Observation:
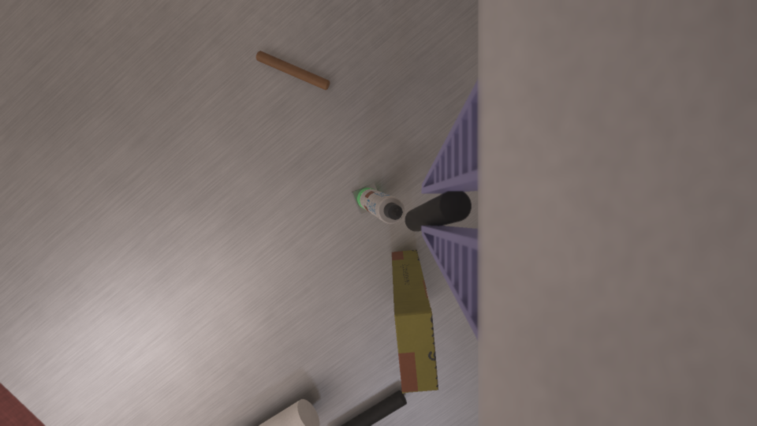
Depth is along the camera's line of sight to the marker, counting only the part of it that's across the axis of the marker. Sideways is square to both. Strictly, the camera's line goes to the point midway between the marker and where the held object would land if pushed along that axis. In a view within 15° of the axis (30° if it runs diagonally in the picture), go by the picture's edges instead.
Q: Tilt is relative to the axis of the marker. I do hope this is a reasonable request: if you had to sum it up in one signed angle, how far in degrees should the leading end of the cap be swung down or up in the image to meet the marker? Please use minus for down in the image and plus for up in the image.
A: +9.0°
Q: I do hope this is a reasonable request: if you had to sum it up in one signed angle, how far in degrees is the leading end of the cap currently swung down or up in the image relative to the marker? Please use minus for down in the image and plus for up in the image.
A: -9.0°
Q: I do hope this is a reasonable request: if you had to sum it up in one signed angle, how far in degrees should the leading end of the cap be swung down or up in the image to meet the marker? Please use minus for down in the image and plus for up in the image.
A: +9.0°
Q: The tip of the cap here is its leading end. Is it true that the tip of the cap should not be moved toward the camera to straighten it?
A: No
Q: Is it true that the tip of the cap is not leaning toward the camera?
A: Yes
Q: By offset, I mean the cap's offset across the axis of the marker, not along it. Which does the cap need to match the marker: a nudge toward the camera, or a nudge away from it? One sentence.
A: It needs a nudge toward the camera.
